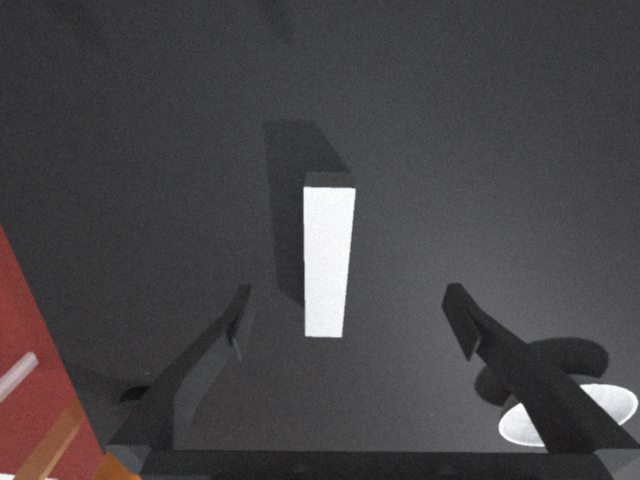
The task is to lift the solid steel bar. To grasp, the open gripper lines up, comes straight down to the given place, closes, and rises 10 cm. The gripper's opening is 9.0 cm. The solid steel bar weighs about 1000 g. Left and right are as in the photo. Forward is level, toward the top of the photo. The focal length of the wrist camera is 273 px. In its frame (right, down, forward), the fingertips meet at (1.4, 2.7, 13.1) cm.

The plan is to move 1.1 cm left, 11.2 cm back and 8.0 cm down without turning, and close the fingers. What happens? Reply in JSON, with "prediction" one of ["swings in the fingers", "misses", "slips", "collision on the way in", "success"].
{"prediction": "swings in the fingers"}

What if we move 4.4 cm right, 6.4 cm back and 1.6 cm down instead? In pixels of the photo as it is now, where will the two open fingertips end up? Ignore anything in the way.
(339, 352) and (478, 351)

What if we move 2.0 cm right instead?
(296, 296) and (486, 295)

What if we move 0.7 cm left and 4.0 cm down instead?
(258, 249) and (408, 247)
